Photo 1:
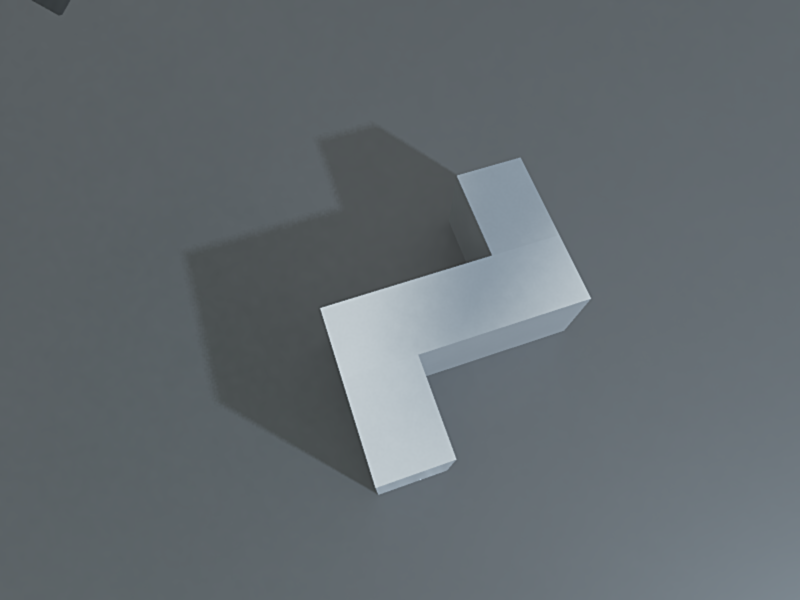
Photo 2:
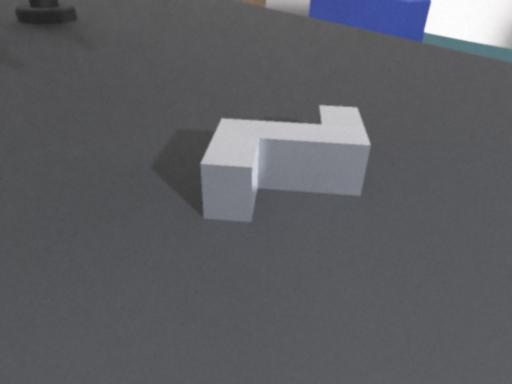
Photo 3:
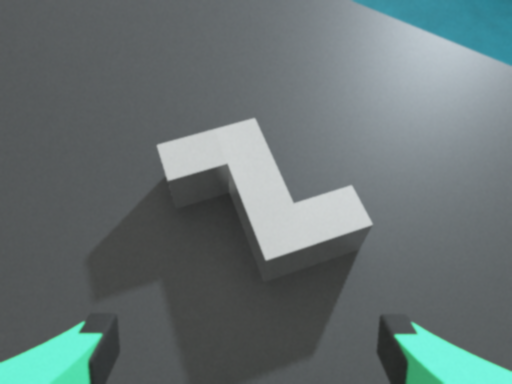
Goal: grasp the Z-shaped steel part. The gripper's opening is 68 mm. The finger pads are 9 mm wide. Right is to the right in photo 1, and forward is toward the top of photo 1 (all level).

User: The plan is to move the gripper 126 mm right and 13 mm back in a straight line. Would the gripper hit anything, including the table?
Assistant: No.
